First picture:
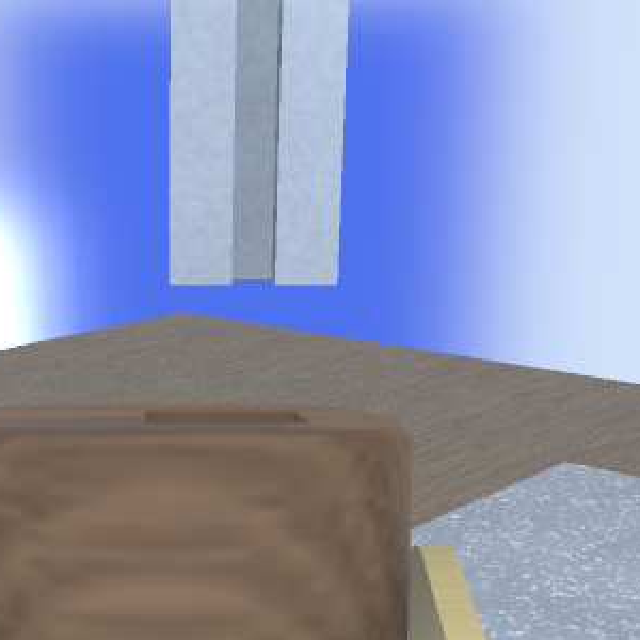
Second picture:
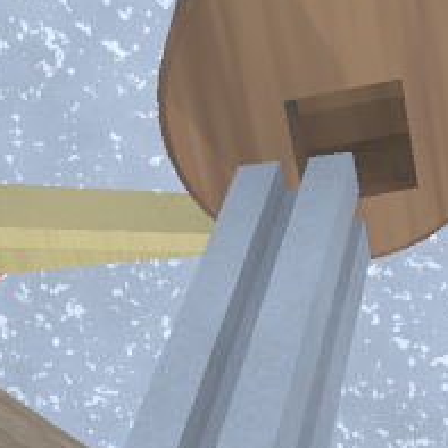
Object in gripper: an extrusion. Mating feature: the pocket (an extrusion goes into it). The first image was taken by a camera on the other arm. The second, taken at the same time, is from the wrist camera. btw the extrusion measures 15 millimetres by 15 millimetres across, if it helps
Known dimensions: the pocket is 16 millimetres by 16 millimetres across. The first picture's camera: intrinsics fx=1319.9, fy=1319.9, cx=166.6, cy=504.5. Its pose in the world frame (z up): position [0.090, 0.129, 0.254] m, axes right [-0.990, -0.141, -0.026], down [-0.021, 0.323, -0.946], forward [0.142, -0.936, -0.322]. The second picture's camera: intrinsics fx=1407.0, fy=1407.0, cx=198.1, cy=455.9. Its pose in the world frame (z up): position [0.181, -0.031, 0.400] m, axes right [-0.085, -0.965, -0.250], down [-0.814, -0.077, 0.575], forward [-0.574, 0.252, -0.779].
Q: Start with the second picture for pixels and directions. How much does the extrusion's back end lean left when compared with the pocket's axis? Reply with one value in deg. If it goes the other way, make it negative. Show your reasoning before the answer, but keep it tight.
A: Tip at (305, 211)
50 mm back along its center line: (236, 434)
If it were straight, that would be at (301, 425)
The difference has a component of 65.0 px left
At about 9.72 px/mm, that's 65.0 / 9.72 = 6.7 mm
Its back end leans asin(6.7 / 50) = 8° that way, so its tip points right
=> +8
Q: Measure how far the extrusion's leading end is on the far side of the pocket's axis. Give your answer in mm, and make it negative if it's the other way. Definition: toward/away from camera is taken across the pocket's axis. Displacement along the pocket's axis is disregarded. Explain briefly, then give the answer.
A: The second picture: tip at (305, 211), pocket at (351, 145)
The first picture: tip at (248, 275), pocket at (223, 416)
Let g be the gap along the axis, d the offset away from the second picture's camera, and s the offset to the right in the second picture
s ≈ -6.4 mm
In the second picture it looks 8.1 mm out along the axis: 0.39 g + 0.92 d + 0.04 s = 8.1
In the first picture it looks 13.3 mm out along the axis: 1.0 g - 0.01 d + 0.08 s = 13.3
Solving: g = 13.8 mm, d = 3.2 mm
=> +3.2
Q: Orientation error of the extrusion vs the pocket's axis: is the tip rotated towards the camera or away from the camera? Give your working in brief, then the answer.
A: If it were straight, the extrusion would be seen about 26° from end-on
It's seen about 28° from end-on
Its back end leans 28 - 26 = 2° away from the camera, so its tip points towards the camera
=> towards
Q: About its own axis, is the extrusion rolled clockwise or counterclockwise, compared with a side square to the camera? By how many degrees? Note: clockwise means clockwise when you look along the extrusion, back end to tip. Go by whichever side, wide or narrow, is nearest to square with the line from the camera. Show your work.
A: Across its tip, its midline runs from (250, 217) to (361, 205)
Square to the camera, that would run from (250, 195) to (360, 228)
So it's rolled about 26° counterclockwise
=> counterclockwise, 26°
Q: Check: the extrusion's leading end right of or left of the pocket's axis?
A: left
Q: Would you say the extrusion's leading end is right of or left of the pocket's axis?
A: left
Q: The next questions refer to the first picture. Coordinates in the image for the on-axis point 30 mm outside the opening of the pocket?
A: (225, 110)
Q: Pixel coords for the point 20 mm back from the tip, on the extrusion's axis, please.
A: (253, 52)
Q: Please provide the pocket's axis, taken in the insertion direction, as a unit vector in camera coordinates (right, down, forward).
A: [0.00, 0.99, 0.15]
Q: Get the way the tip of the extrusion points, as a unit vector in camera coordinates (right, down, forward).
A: [0.00, 0.96, 0.28]
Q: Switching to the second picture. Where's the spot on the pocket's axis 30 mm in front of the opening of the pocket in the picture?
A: (356, 245)
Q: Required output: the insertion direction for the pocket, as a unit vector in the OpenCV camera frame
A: [0.07, -0.58, 0.81]
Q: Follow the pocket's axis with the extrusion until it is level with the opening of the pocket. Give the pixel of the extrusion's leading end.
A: (305, 167)
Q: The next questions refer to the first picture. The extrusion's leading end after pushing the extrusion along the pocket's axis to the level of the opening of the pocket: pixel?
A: (247, 422)
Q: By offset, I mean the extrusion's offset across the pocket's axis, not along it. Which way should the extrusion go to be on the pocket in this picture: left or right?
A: left
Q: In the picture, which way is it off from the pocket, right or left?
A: right
